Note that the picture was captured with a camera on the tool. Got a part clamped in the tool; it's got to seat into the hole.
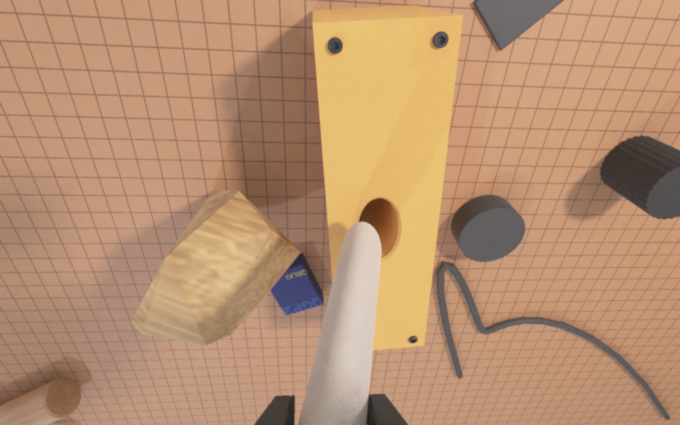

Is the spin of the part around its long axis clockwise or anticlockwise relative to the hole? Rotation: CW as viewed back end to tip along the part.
clockwise
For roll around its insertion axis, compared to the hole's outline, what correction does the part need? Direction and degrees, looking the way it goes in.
Counterclockwise 4°
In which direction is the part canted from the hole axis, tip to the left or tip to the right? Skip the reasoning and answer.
right
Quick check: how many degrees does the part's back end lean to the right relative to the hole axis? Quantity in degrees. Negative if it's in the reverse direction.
-12
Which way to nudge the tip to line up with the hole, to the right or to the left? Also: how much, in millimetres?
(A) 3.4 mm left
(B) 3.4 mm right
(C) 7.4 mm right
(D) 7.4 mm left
C
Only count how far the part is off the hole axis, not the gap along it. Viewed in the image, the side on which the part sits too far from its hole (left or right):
Left
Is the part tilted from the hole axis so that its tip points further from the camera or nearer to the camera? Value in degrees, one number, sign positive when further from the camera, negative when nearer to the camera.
3
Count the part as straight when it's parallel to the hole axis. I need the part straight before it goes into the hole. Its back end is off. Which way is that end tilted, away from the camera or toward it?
Toward the camera.
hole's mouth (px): [378, 231]
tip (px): [361, 253]
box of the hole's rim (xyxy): [358, 199, 398, 260]
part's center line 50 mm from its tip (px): [337, 396]
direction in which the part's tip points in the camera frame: [0.15, -0.51, 0.85]
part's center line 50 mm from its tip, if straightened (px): [387, 399]
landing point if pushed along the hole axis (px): [358, 235]
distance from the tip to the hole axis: 7.4 mm
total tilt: 12°
